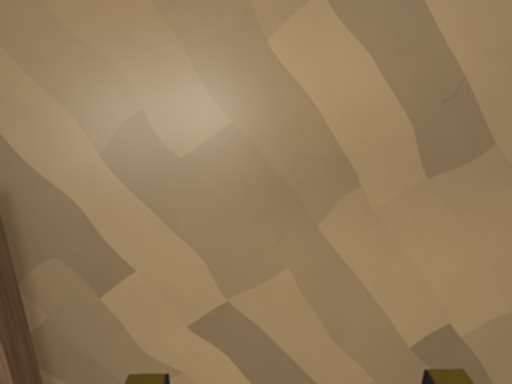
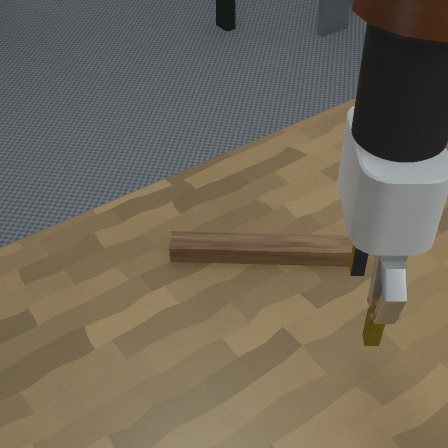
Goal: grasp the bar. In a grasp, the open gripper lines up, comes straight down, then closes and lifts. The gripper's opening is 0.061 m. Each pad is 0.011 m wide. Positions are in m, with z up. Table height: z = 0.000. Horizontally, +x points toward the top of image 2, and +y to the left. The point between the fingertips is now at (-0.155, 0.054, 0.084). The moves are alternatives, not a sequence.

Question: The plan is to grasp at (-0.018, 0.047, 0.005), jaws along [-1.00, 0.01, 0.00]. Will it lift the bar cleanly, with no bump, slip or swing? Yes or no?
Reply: Yes

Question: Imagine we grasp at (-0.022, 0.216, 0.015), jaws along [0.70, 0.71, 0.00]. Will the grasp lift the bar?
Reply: No.

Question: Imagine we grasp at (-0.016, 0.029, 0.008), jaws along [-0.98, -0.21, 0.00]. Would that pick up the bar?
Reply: No
